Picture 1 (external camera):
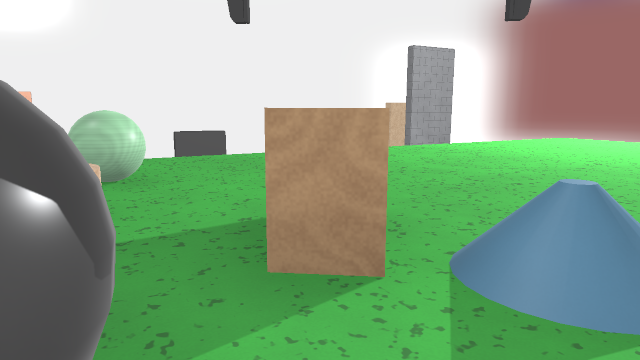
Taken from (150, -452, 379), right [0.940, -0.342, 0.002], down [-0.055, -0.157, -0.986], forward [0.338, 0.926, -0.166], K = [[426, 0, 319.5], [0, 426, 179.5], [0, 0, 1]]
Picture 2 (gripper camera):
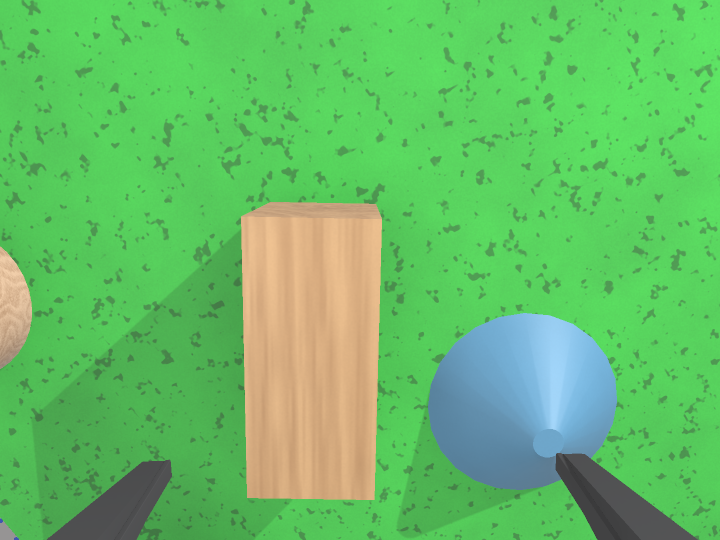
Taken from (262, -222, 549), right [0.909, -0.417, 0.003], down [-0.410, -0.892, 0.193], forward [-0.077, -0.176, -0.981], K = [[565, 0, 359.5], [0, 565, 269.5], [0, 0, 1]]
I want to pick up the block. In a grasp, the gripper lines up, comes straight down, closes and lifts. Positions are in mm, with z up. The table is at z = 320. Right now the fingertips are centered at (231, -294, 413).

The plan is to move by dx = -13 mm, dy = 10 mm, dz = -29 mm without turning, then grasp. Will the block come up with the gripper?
No

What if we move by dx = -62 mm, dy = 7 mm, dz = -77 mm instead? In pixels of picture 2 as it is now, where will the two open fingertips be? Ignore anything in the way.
(89, 408) and (339, 404)
